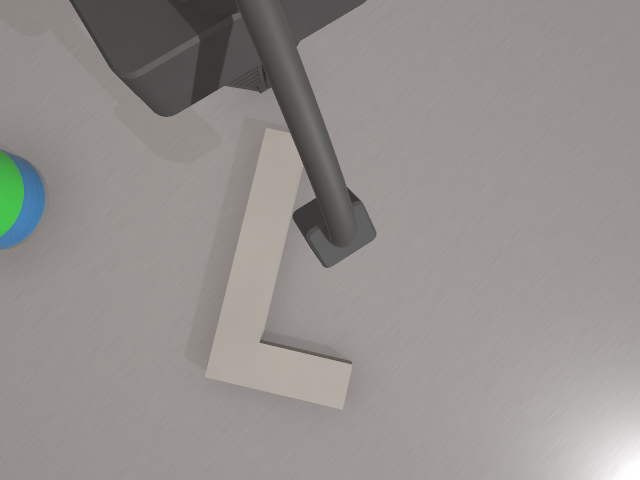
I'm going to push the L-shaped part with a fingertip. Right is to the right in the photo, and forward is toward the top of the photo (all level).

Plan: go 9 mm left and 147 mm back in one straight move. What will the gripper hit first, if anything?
The L-shaped part
